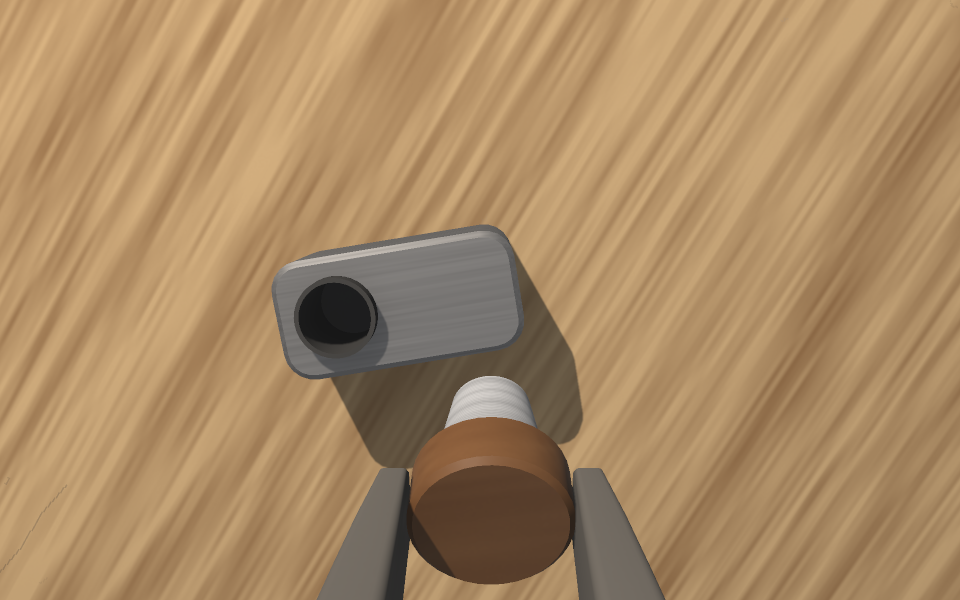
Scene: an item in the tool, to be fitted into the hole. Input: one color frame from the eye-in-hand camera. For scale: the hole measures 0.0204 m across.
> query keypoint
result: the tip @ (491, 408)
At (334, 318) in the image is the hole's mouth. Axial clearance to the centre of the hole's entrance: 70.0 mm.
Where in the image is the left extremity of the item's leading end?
(451, 408)
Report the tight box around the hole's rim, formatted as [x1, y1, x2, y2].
[298, 282, 370, 354]
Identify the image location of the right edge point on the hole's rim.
(370, 318)
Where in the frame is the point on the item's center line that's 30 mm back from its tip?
(491, 518)
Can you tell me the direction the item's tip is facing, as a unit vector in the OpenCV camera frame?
[0.00, -0.46, 0.89]
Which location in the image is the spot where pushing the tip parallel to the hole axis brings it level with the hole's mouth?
(489, 338)
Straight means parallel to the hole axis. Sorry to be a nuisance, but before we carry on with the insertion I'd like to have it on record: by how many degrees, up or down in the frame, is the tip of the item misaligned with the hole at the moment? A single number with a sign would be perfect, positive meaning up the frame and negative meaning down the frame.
+19.1°
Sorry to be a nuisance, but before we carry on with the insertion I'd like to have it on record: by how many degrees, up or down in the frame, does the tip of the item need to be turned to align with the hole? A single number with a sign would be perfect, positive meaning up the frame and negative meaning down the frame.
-19.1°
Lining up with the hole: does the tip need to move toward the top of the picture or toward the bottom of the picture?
up
